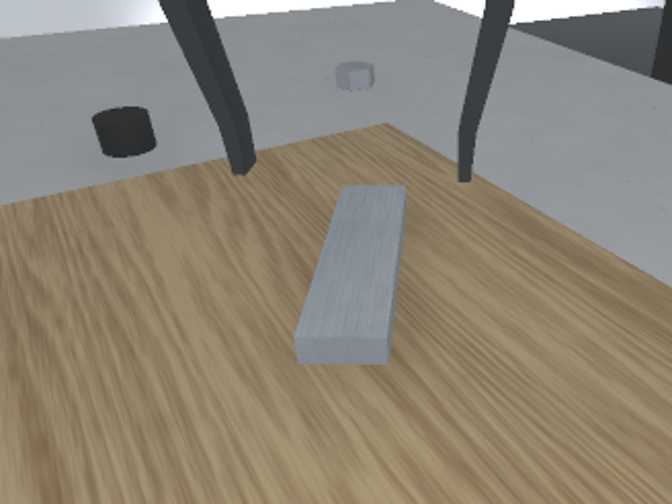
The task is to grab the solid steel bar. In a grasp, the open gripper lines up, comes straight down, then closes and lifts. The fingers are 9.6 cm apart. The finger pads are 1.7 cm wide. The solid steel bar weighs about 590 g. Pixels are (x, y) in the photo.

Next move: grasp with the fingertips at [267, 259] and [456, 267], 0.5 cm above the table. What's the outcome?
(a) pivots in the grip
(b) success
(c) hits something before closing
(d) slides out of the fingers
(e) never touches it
b
